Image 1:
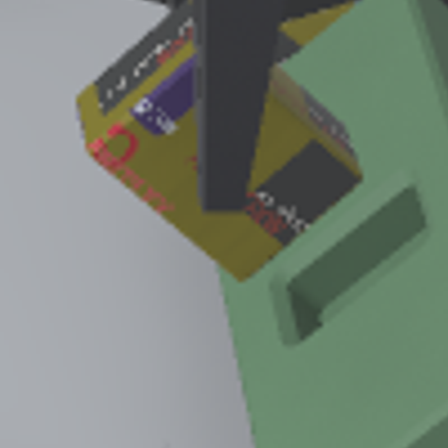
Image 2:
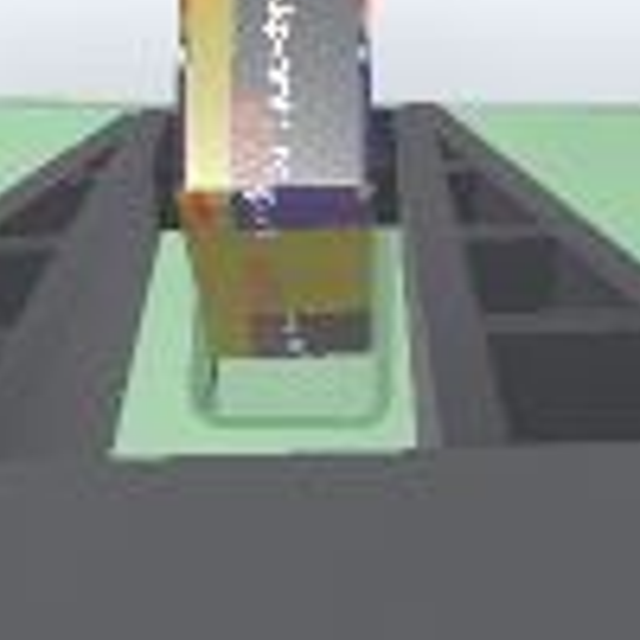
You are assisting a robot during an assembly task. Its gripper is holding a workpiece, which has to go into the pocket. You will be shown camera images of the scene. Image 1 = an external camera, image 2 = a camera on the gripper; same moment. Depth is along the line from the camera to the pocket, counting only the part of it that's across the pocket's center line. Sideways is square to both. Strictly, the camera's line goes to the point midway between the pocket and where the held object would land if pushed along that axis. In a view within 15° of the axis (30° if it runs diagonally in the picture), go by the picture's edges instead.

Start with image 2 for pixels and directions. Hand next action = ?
It's lined up and straight, so slide it straight in.
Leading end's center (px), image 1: (295, 206)
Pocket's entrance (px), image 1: (349, 256)
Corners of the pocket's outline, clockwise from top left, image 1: (277, 276), (405, 173), (424, 235), (292, 340)
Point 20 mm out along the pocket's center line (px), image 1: (265, 180)
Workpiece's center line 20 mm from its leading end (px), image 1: (208, 130)
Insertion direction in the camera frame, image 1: [0.65, 0.61, 0.46]
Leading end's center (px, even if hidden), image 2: (290, 245)
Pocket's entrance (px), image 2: (293, 294)
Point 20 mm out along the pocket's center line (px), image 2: (288, 214)
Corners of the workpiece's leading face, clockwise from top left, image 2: (219, 146), (359, 143), (365, 350), (216, 354)
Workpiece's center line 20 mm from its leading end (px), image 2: (281, 151)
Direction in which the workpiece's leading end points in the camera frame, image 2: [0.00, 0.47, 0.88]
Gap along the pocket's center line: 13 mm
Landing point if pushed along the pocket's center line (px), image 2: (293, 296)
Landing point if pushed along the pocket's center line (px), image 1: (350, 255)
